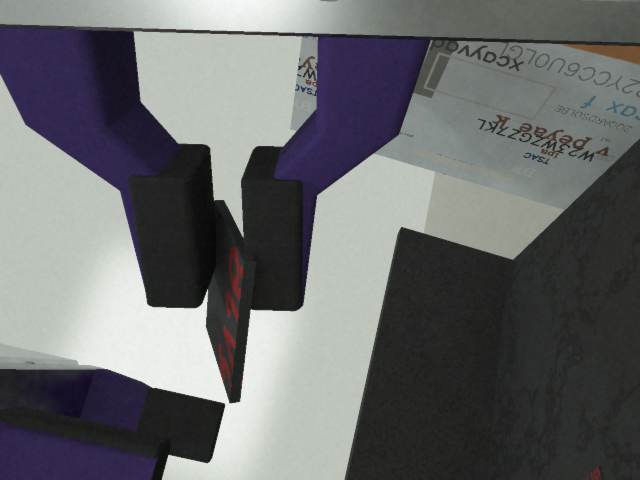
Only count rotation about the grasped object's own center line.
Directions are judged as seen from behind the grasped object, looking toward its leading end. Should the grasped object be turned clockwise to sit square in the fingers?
yes
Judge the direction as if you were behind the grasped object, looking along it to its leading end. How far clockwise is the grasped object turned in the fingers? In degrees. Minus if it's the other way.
-22
